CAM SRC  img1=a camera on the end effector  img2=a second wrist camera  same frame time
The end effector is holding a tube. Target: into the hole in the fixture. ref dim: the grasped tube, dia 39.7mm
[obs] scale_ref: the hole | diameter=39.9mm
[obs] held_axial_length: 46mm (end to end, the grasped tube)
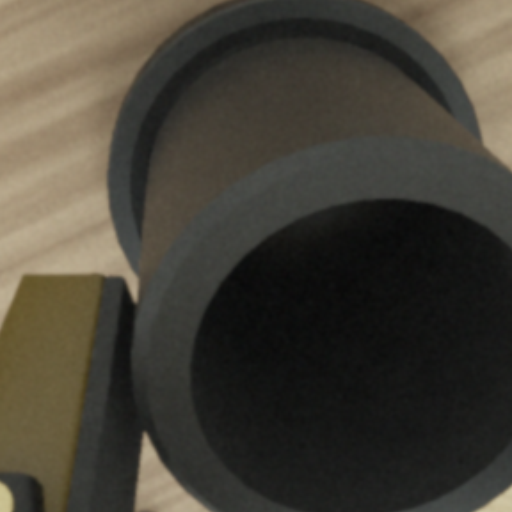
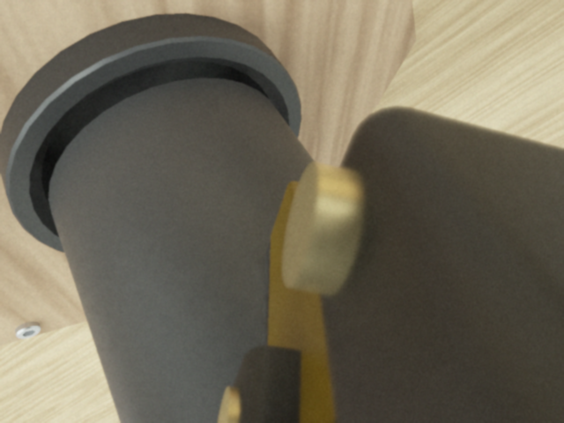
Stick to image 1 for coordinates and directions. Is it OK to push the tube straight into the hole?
Yes. It's lined up and straight, so guide it straight in.
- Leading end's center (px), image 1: [304, 194]
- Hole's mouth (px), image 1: [302, 190]
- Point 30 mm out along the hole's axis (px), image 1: [339, 284]
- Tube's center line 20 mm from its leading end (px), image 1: [327, 252]
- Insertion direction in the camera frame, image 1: [-0.18, -0.41, 0.90]
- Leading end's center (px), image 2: [178, 178]
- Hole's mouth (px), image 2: [175, 170]
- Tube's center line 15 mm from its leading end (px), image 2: [215, 248]
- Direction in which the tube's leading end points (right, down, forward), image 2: [-0.48, -0.75, 0.46]
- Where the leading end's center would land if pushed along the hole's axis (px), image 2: [175, 171]
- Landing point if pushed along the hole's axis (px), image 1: [303, 190]
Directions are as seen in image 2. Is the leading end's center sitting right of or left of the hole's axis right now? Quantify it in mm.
0.0 mm
